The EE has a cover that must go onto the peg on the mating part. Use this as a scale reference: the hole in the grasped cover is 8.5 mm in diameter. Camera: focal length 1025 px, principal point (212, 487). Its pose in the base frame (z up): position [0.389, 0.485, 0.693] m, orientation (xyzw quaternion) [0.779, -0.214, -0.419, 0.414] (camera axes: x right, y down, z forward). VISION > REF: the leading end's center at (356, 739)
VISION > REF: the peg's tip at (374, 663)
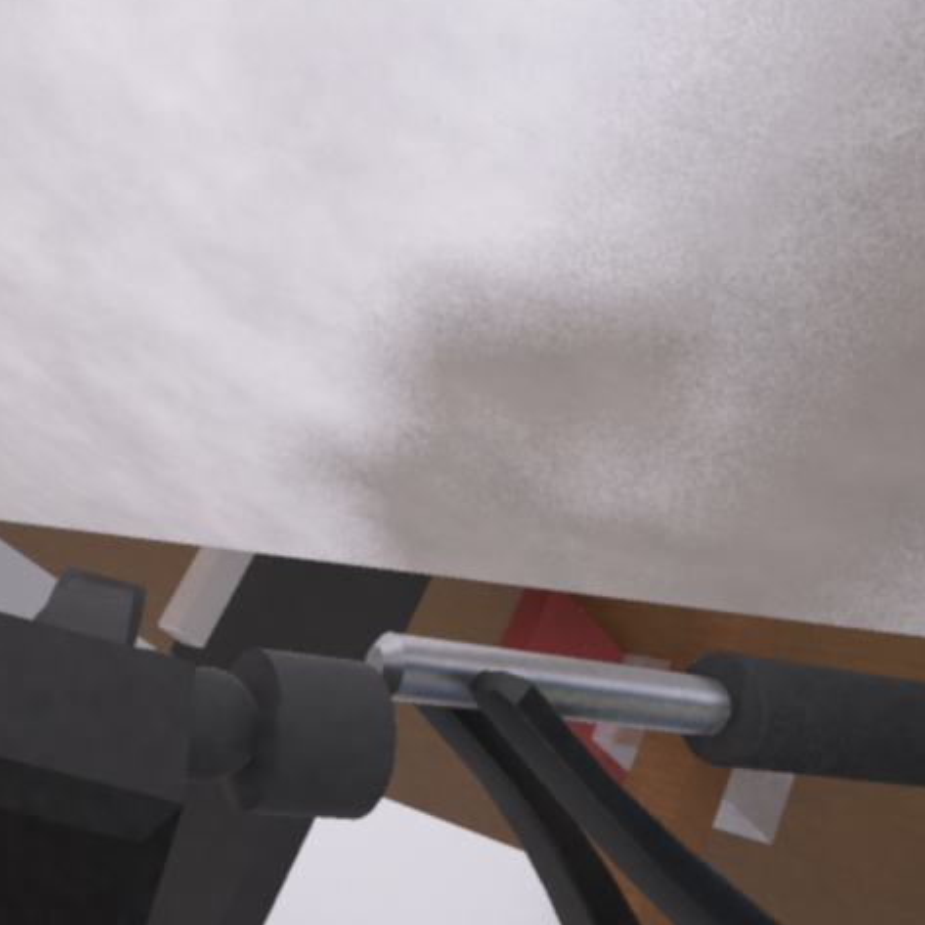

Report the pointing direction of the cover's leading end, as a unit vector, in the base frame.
[0.23, -0.89, -0.40]
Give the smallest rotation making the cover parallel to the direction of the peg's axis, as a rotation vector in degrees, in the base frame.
[0, 0, 0]
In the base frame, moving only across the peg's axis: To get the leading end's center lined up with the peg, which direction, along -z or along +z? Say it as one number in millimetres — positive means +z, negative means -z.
-8
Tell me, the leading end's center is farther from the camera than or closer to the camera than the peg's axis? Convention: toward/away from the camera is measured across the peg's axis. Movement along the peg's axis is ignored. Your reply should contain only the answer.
closer
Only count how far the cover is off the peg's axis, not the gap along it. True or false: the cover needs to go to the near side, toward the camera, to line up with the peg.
False
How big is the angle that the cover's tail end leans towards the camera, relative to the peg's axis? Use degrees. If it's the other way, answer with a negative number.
0
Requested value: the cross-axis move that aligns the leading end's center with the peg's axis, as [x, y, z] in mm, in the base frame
[-1.9, 3.3, -8.3]
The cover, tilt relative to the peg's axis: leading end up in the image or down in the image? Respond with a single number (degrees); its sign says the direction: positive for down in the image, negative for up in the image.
0
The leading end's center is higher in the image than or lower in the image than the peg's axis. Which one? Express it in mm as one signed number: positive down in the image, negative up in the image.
9
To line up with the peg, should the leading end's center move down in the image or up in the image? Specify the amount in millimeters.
9 mm up
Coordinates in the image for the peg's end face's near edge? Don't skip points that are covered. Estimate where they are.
(383, 664)
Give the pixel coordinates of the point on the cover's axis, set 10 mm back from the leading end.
(280, 732)
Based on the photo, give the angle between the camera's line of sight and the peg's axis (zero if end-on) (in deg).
59
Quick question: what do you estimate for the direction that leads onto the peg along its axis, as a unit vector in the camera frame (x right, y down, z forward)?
[0.92, 0.17, 0.35]
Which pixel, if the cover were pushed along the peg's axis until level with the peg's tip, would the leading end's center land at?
(372, 740)
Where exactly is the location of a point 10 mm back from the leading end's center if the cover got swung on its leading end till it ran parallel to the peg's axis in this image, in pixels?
(280, 732)
